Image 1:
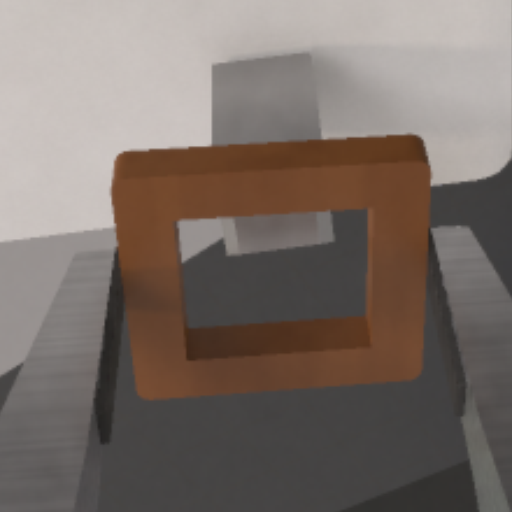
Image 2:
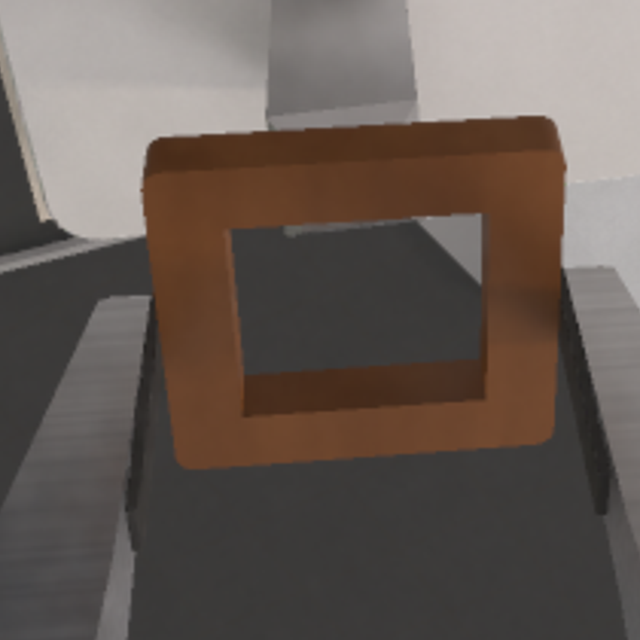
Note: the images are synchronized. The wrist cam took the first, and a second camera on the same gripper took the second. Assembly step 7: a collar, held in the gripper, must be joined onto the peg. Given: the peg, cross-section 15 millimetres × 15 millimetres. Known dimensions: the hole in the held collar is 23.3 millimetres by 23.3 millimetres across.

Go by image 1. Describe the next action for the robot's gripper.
Tilt the collar's back end 2° away from the camera, pivoting on its leading end. Roll it 5° counterclockwise, as seen from its back end. Shift the collar 3.7 mm away from the camera. Then push it straight on.
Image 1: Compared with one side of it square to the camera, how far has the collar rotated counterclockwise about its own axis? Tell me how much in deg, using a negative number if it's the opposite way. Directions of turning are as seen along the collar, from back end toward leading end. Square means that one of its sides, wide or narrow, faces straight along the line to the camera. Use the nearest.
-1
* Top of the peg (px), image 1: (275, 220)
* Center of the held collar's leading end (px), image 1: (275, 255)
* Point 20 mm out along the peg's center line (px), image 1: (284, 343)
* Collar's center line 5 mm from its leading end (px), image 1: (276, 286)
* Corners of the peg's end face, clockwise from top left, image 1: (229, 195), (312, 184), (319, 243), (240, 254)
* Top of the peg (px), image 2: (350, 181)
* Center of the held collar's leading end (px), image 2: (359, 278)
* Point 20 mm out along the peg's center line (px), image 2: (355, 326)
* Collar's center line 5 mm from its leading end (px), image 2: (361, 317)
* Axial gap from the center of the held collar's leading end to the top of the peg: 9.8 mm
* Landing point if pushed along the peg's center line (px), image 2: (356, 211)
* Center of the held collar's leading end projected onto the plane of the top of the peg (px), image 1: (271, 200)
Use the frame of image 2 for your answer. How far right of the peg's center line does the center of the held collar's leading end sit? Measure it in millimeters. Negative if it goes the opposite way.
0.5
